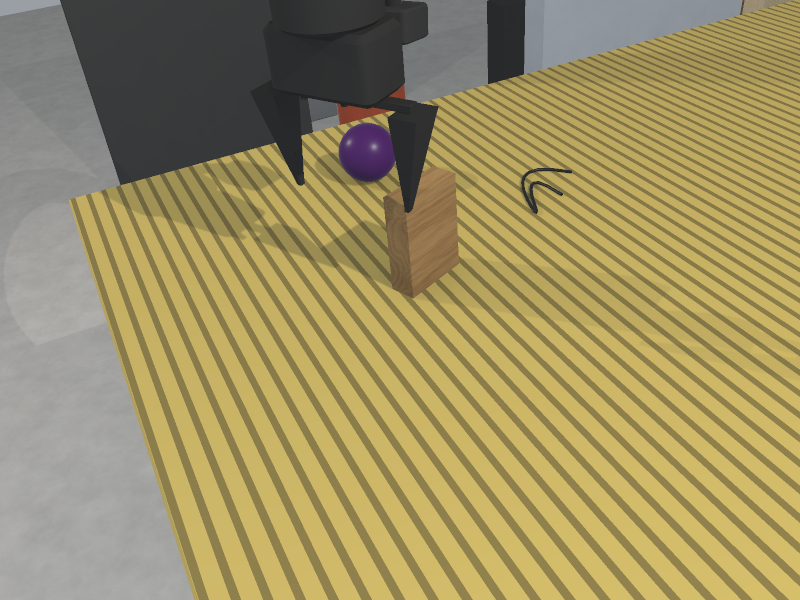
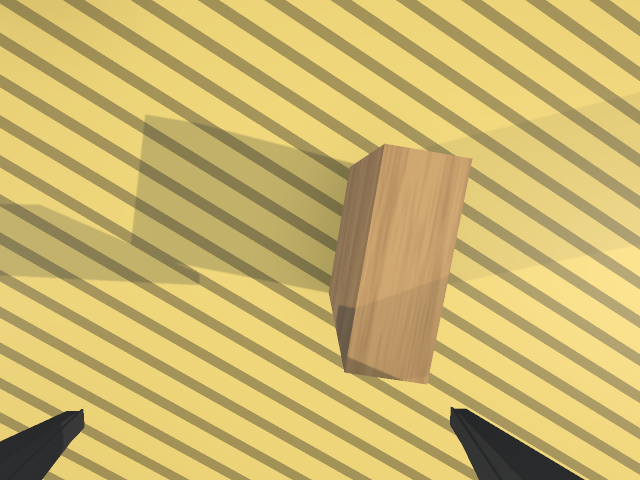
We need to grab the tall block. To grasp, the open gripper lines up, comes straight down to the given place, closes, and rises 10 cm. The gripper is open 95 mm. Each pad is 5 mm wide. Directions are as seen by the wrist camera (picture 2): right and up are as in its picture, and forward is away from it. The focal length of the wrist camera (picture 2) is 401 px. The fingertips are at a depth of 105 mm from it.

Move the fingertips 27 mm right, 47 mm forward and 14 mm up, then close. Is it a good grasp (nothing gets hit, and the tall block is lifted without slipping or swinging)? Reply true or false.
true
